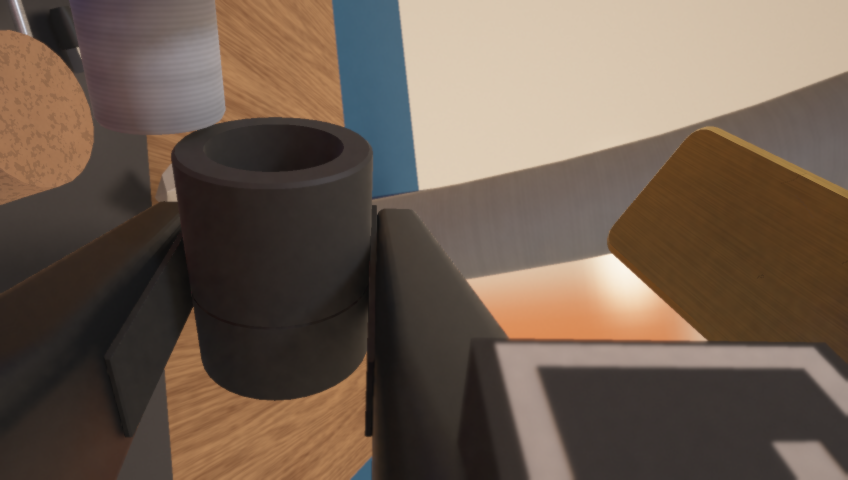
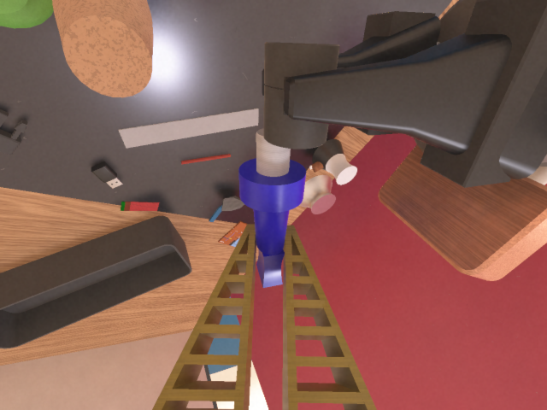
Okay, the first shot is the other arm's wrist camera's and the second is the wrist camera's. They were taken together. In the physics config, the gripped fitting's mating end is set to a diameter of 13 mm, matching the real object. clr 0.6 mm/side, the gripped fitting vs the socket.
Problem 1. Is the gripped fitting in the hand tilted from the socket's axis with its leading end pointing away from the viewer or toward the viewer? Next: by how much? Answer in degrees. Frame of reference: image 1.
0°
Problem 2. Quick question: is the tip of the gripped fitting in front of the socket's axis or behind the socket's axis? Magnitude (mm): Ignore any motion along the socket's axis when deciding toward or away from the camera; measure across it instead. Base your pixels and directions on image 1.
6.8 mm behind
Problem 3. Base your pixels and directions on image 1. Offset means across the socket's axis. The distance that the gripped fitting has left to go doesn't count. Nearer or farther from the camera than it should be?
farther
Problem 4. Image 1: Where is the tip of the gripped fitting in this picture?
(162, 116)
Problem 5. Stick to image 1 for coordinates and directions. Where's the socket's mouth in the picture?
(275, 145)
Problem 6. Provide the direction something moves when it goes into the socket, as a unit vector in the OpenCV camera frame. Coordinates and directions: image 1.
[-0.07, 0.87, 0.48]
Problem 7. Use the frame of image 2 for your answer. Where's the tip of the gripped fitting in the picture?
(273, 132)
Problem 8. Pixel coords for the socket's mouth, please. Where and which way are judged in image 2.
(294, 138)
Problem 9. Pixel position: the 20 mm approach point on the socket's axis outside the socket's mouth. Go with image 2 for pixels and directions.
(290, 191)
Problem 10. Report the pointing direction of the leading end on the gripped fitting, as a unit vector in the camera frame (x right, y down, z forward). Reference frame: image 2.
[0.03, -0.84, -0.54]
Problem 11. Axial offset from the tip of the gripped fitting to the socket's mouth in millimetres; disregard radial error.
1.4 mm
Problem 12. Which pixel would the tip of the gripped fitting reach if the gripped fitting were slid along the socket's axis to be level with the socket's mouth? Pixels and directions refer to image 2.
(274, 128)
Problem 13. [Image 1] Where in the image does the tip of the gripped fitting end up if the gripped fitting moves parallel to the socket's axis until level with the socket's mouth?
(164, 129)
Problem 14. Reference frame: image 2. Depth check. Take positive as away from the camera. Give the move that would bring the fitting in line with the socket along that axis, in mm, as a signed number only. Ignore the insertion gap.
-10.6
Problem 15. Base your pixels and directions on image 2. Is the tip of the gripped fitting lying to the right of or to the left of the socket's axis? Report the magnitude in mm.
7.3 mm left
